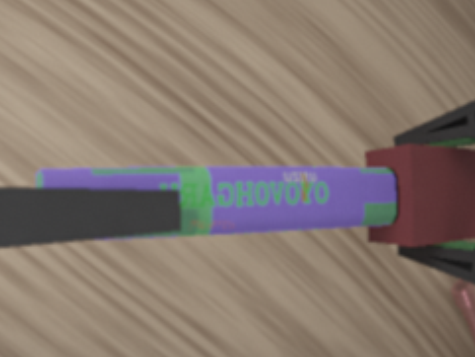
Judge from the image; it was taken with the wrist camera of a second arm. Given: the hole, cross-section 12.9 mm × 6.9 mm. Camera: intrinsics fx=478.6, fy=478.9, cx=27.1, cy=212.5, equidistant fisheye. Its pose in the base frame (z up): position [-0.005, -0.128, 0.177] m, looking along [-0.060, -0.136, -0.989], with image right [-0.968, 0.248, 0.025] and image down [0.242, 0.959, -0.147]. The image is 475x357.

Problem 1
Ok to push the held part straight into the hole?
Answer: Yes. It's lined up and straight, so push it straight in.

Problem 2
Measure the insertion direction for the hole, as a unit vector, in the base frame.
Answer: [-0.98, 0.21, -0.01]

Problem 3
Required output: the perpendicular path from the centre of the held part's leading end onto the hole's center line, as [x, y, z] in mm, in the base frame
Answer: [0.0, -0.1, 0.0]
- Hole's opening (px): [388, 196]
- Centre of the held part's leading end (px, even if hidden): [388, 196]
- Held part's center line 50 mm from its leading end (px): [194, 201]
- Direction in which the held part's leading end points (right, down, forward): [1.00, -0.03, 0.05]
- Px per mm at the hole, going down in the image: 4.5

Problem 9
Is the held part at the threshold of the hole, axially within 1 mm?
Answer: Yes
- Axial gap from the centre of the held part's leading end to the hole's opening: 0.2 mm
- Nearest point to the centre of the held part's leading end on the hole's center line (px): [388, 196]
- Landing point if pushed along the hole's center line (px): [388, 196]
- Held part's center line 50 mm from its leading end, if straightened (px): [194, 202]
